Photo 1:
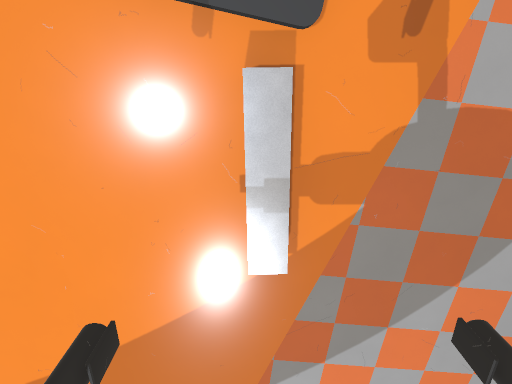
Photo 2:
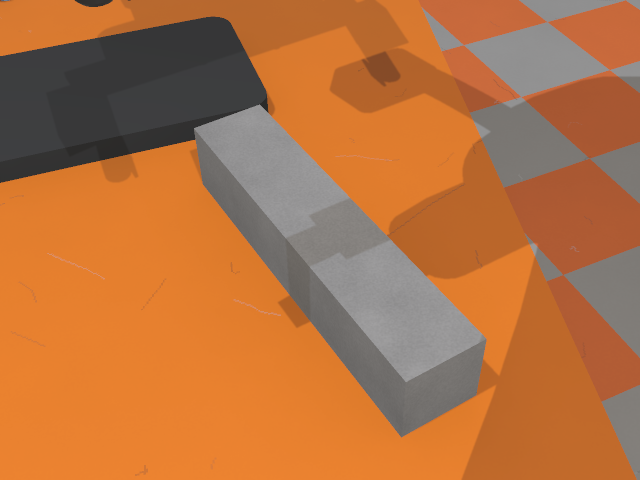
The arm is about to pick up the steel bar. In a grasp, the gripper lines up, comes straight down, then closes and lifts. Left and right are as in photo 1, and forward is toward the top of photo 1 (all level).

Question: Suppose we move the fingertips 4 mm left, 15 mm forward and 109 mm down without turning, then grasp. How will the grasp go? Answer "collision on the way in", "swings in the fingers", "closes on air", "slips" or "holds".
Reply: holds
